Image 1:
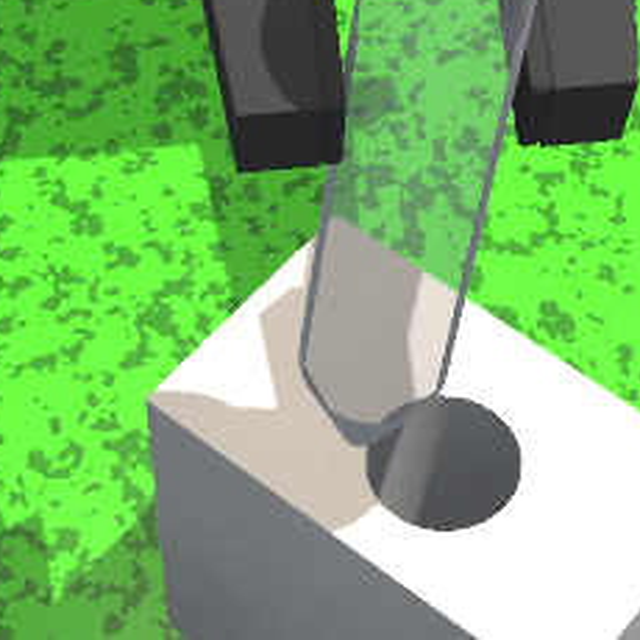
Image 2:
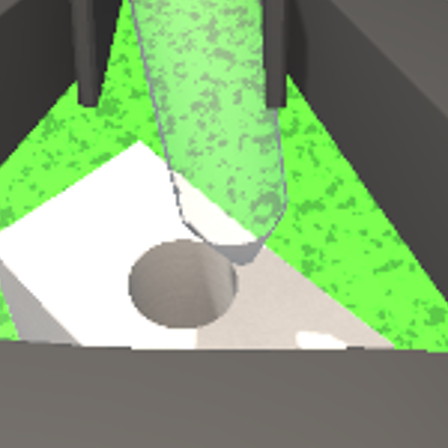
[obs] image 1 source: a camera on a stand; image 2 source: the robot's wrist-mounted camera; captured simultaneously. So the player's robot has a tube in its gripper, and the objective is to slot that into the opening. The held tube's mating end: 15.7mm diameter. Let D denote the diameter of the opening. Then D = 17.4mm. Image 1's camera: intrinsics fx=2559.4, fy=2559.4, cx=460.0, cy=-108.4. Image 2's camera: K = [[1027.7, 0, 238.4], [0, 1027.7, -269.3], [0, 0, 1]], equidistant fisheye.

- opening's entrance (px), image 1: (443, 462)
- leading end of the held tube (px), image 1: (359, 431)
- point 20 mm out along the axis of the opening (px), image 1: (448, 357)
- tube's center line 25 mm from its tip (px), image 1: (385, 298)
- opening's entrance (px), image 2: (182, 283)
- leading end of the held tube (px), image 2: (242, 255)
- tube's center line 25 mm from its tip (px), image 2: (223, 154)
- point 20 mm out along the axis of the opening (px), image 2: (176, 214)
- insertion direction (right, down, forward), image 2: [0.00, 0.88, 0.48]
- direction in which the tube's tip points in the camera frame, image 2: [0.10, 0.89, 0.44]
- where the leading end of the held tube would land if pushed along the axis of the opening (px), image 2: (242, 281)
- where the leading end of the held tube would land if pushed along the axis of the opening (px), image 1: (359, 473)
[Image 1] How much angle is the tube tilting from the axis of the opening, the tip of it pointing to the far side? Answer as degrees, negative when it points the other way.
1
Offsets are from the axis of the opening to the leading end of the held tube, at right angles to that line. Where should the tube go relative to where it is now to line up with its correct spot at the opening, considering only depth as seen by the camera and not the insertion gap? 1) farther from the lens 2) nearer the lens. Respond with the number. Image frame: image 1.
1
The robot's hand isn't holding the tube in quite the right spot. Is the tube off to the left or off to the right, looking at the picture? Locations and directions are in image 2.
It's off to the right.
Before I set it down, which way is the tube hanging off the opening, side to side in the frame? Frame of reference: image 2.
Right
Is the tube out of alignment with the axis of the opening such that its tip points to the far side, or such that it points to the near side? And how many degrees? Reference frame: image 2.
2 deg to the near side
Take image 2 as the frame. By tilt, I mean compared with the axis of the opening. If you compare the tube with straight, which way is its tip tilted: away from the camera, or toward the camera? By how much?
Toward the camera, 2 degrees
